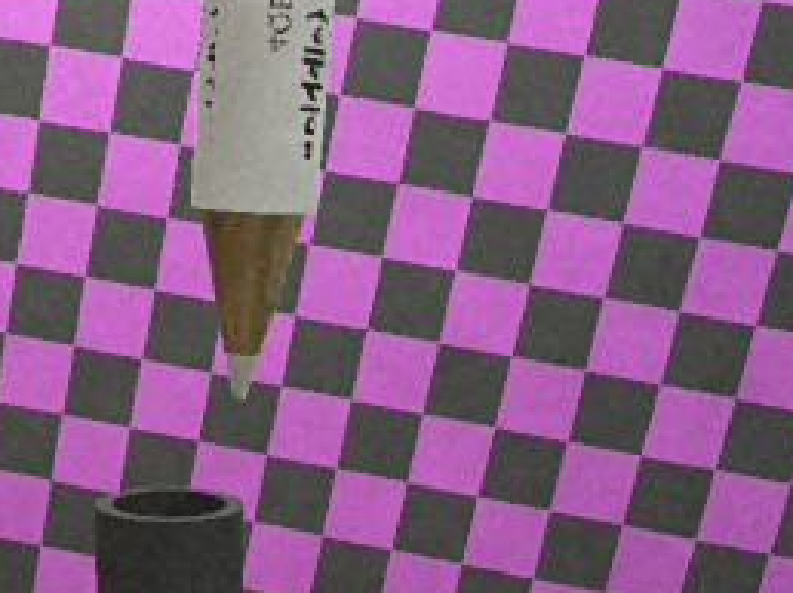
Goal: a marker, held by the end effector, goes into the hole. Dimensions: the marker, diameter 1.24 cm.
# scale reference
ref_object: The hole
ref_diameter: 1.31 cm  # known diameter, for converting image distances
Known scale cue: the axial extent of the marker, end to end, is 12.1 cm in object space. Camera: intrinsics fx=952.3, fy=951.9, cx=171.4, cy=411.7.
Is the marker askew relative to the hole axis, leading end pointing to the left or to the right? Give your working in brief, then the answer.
Leading end at (239, 397)
30 mm back along its center line: (260, 96)
If it were straight, that would be at (241, 100)
The difference has a component of 17.1 px to the right
At about 10.19 px/mm, that's 17.1 / 10.19 = 1.7 mm
Its tail end leans asin(1.7 / 30) = 3° that way, so its leading end points to the left
Answer: Left
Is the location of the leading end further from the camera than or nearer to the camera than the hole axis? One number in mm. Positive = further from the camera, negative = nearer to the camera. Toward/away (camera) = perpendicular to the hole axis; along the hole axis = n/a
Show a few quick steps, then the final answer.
Leading end at (239, 397), hole at (169, 503)
Gap along the axis ≈ 12.8 mm
Pushed straight in, it lands at (237, 516)
Its miss has a component of 13.2 px nearer to the camera
Scale that way ≈ 2.21 px/mm
Offset = 13.2 / 2.21 = 6.0 mm
Answer: -6.0
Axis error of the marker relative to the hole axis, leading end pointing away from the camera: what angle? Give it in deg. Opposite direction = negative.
7
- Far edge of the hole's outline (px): (171, 490)
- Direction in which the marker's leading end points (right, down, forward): [-0.05, 0.96, 0.26]
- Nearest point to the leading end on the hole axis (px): (169, 390)
